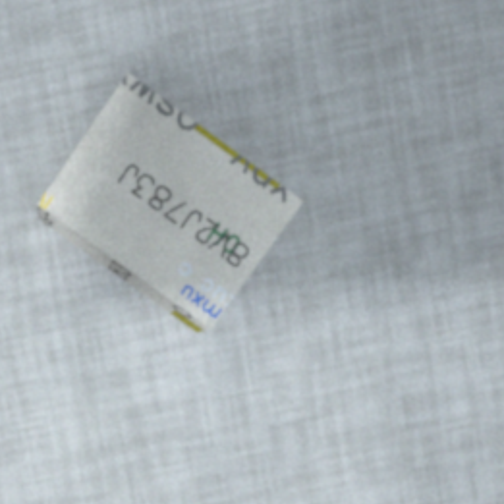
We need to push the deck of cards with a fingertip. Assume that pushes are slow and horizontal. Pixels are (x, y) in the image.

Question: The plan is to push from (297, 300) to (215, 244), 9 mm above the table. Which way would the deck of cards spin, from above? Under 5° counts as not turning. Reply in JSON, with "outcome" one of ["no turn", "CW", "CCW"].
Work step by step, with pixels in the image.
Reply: In the image, it goes mostly left.
The center of mass is at (164, 210).
The push's line passes through the center of mass.
Pushing left, through the center of mass, slides it with almost no turn.
Answer: {"outcome": "no turn"}
